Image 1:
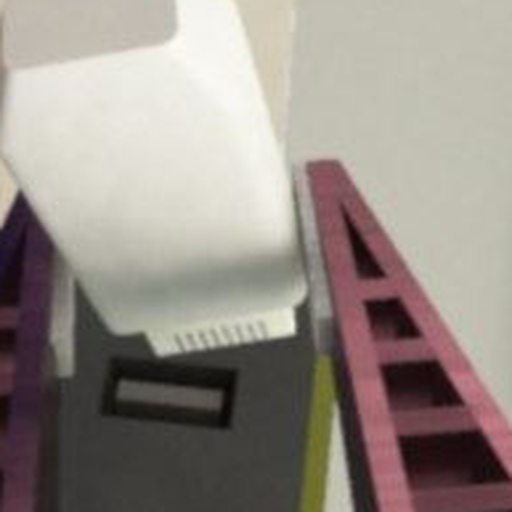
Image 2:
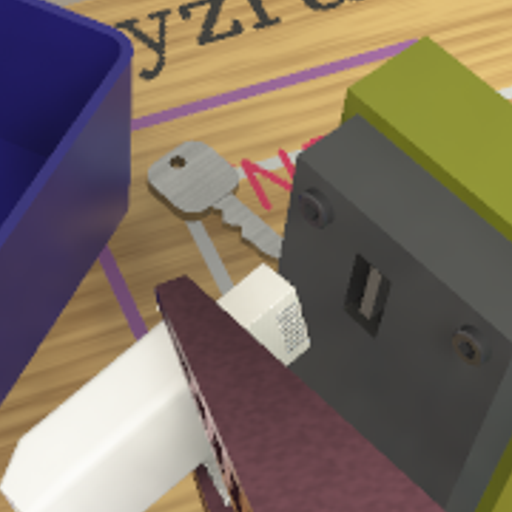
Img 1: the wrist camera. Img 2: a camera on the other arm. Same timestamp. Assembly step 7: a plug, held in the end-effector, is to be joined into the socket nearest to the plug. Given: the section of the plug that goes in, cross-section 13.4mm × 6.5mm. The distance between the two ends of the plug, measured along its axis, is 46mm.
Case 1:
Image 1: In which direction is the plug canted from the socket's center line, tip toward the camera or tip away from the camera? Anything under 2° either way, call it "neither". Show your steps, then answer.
Tip at [223, 315]
30 mm back along its center line: [147, 146]
If it were straight, that would be at [219, 152]
The difference has a component of 14.9 px away from the camera
At about 11.02 px/mm, that's 14.9 / 11.02 = 1.4 mm
Its rear end leans asin(1.4 / 30) = 3° that way, so its tip points toward the camera
Answer: toward
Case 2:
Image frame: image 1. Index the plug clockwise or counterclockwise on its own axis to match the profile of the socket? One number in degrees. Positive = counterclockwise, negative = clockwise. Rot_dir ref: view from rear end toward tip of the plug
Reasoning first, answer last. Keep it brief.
Across its tip, its midline runs from [155, 326] to [292, 304]
Matched to the socket, that would run from [156, 313] to [292, 317]
So it's rolled about 12° counterclockwise
Answer: -12
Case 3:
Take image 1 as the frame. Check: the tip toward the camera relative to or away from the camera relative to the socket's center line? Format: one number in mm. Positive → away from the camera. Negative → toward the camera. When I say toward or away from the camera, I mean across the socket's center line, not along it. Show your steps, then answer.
Image 1: tip at [223, 315], socket at [169, 392]
Image 2: tip at [288, 304], socket at [366, 296]
Let g be the gap along the axis, d the offset away from image 1's camera, and s the offset to the right in image 1
s ≈ 6.0 mm
In image 1 it looks 6.5 mm out along the axis: 0.37 g + 0.93 d - 0.05 s = 6.5
In image 2 it looks 9.0 mm out along the axis: 0.87 g + 0.28 d - 0.41 s = 9.0
Solving: g = 12.4 mm, d = 2.4 mm
Answer: +2.4
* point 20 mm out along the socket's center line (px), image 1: [159, 310]
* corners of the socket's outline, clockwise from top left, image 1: [109, 354], [239, 369], [230, 430], [97, 415]
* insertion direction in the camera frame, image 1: [-0.03, 0.49, 0.87]
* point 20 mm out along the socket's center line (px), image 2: [261, 373]
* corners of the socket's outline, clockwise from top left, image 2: [356, 251], [391, 282], [375, 339], [342, 309]
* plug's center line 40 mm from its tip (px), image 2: [62, 493]
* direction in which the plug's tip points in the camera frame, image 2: [0.76, -0.64, 0.12]
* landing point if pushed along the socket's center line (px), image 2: [353, 257]
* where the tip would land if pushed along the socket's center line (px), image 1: [224, 365]
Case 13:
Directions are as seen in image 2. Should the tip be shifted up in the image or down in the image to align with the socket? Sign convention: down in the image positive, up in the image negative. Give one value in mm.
+5.5
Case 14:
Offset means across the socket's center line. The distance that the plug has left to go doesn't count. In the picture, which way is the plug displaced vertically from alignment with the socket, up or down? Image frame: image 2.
Up
